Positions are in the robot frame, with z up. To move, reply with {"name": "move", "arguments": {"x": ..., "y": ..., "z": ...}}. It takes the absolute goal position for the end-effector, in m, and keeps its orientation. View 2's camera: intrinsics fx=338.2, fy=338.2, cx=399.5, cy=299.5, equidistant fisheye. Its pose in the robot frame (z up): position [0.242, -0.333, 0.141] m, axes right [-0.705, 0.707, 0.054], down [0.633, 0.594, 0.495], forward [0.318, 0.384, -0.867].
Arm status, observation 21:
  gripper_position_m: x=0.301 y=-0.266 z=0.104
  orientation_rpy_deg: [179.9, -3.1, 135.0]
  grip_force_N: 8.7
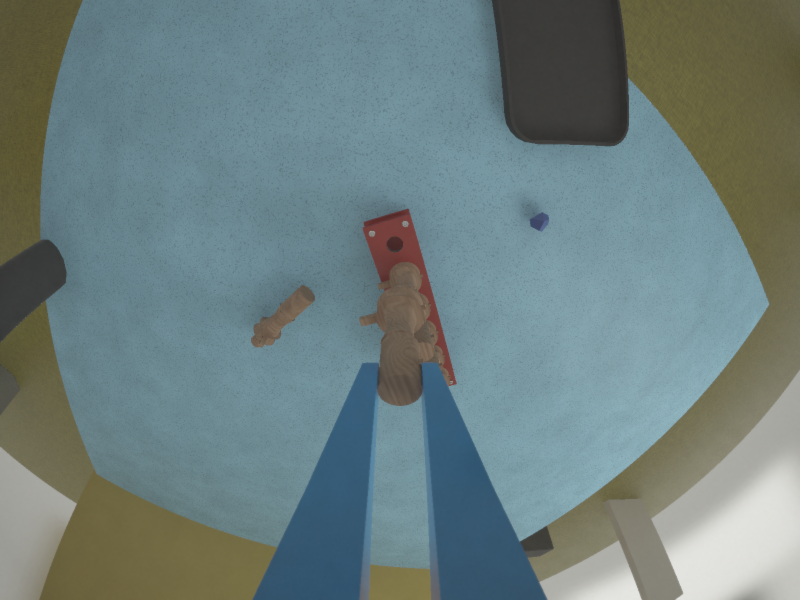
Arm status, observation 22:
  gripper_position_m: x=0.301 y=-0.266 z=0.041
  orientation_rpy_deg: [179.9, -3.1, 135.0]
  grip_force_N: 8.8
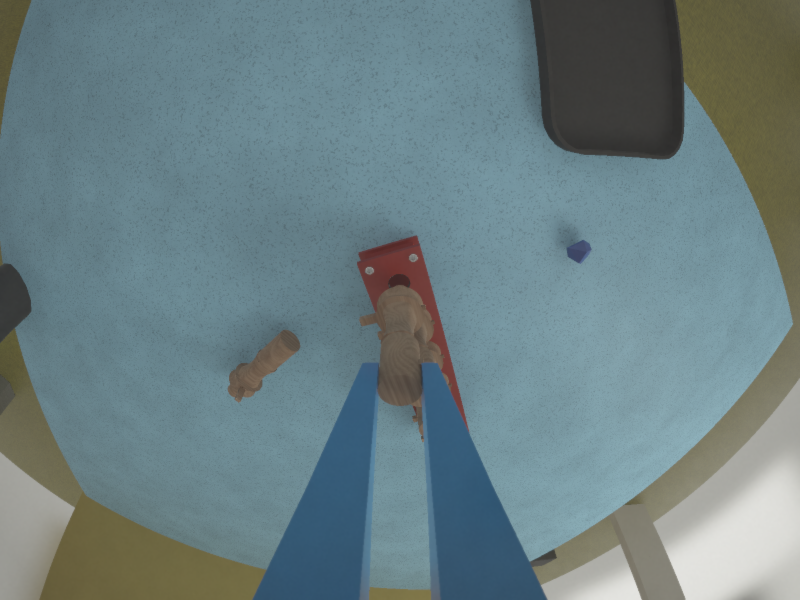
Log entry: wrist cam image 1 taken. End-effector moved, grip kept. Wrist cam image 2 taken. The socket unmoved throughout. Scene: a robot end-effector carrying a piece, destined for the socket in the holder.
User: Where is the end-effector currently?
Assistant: x=0.301 y=-0.266 z=0.041

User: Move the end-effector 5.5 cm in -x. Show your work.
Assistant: Now at x=0.301 y=-0.266 z=0.041
Move by x=-0.055 y=0.000 z=0.000
x: 0.301 - 0.055 = 0.246
y: -0.266 + 0.000 = -0.266
z: 0.041 + 0.000 = 0.041
So: {"name": "move", "arguments": {"x": 0.246, "y": -0.266, "z": 0.041}}

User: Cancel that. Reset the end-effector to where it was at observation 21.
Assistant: {"name": "move", "arguments": {"x": 0.301, "y": -0.266, "z": 0.104}}
